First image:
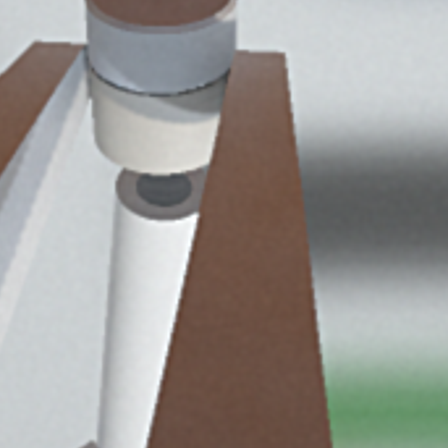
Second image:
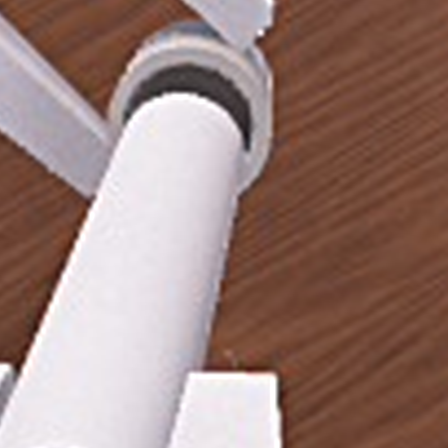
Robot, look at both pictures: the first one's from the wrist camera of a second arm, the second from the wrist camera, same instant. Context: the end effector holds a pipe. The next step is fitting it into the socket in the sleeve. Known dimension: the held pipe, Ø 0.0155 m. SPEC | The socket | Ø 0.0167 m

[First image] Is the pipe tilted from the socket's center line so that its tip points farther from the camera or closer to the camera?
Closer

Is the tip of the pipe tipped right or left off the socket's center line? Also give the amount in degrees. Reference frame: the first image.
Right, 6°

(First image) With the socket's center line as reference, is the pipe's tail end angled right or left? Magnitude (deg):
Left, 6°

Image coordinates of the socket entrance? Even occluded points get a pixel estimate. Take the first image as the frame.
(165,129)

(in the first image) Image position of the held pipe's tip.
(164,186)

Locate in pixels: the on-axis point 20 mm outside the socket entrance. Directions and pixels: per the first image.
(166,225)

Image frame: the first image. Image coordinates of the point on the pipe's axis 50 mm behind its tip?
(142,377)

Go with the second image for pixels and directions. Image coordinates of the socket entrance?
(189,129)

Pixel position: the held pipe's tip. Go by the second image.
(183,153)

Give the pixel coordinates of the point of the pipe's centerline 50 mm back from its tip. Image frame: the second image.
(130,322)

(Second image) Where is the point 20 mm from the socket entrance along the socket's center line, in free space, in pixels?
(178,164)

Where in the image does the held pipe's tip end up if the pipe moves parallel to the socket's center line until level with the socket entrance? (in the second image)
(189,133)

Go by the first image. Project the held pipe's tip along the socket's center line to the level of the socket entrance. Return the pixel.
(162,127)

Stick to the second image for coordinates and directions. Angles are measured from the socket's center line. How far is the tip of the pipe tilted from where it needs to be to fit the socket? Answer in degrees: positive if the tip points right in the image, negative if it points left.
+2°

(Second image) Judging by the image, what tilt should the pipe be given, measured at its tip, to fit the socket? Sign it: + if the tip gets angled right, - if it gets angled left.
-2°
